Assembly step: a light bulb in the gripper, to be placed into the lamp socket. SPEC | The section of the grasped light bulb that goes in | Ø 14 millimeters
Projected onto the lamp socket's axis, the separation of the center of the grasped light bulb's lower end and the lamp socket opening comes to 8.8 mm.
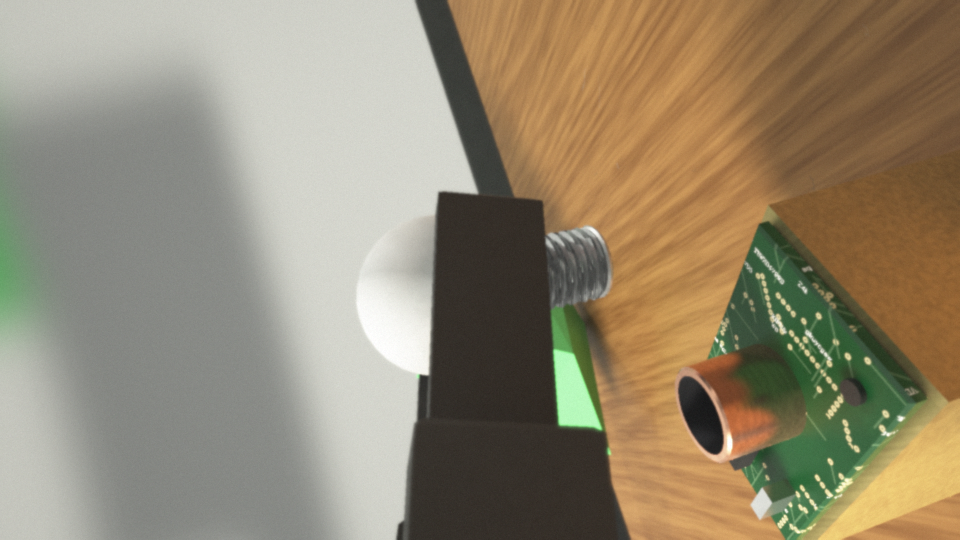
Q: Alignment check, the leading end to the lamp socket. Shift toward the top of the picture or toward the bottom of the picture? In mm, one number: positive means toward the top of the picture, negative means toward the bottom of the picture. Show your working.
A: Leading end at [596, 261], lamp socket at [699, 415]
Gap along the axis ≈ 8.8 mm
Pushed straight in, it lands at [639, 249]
Its miss has a component of 176.6 px toward the top of the picture
Scale that way ≈ 5.53 px/mm
Offset = 176.6 / 5.53 = 31.9 mm
Answer: -31.9
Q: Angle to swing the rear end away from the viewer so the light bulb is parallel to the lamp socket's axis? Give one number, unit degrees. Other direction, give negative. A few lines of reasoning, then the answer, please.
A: If it were straight, the light bulb would be seen about 70° from end-on
It's seen about 64° from end-on
Its rear end leans 70 - 64 = 6° toward the viewer, so its leading end points away from the viewer
Answer: 6
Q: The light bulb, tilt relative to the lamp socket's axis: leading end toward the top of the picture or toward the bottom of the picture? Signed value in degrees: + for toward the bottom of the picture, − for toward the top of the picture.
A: 3
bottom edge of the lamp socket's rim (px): [714, 455]
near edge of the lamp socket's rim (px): [718, 414]
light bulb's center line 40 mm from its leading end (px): [385, 306]
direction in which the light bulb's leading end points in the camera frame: [0.94, -0.19, 0.28]
